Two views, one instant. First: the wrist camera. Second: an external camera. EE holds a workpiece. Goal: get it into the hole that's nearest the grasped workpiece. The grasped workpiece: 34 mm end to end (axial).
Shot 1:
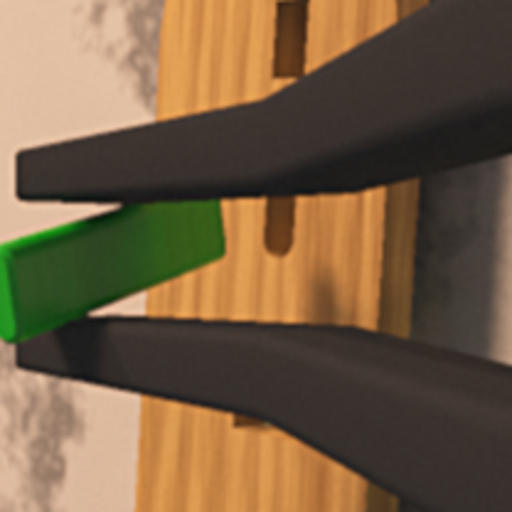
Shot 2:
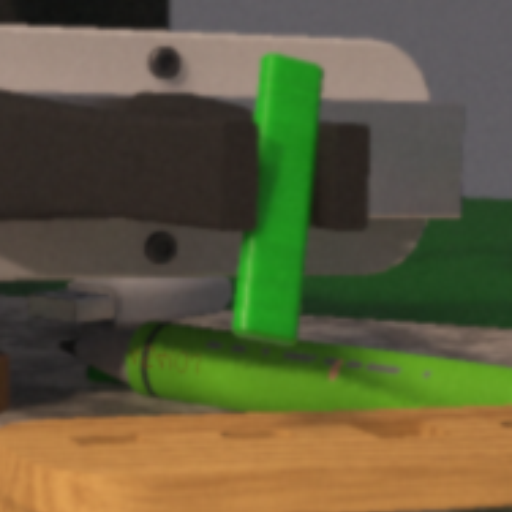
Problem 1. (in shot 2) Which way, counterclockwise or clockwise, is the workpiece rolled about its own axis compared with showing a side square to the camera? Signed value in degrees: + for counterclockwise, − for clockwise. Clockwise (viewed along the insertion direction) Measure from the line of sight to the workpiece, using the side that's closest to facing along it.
27
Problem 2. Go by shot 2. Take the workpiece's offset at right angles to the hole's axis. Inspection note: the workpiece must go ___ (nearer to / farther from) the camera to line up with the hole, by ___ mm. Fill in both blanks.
Nearer to, 1.4 mm
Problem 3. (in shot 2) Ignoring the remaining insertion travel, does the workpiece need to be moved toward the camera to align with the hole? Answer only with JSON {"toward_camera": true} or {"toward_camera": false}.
{"toward_camera": true}
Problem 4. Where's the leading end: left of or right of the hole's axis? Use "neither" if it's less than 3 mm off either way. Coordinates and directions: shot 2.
neither
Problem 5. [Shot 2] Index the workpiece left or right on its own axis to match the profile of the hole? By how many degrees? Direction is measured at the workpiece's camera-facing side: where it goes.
4° left
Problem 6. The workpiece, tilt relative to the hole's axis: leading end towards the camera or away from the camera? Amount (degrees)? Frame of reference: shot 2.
19° towards
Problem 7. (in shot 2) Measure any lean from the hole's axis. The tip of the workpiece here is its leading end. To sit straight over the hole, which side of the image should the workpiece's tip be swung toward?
Right
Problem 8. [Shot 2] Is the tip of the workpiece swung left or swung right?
It's swung left.
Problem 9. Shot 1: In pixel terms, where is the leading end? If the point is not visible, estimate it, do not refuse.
x=212, y=220
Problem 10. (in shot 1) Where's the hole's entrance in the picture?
x=279, y=214
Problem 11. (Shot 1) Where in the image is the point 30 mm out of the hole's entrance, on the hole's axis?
x=54, y=206
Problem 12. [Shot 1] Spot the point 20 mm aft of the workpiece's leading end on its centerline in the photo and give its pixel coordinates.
x=99, y=260
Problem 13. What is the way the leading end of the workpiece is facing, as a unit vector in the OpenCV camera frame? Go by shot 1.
[0.57, -0.20, 0.80]
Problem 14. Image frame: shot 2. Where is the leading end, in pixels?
x=264, y=339
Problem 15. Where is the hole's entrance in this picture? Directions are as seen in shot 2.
x=258, y=434
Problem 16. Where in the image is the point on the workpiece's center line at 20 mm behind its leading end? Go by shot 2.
x=281, y=174
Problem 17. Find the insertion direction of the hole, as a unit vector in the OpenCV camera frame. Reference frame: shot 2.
[-0.04, 0.99, 0.15]
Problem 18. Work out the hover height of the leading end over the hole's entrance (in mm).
11.0
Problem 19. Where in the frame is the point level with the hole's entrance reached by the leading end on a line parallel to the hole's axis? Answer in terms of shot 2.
x=260, y=432
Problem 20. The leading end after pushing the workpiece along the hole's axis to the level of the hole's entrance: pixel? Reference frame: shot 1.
x=287, y=222
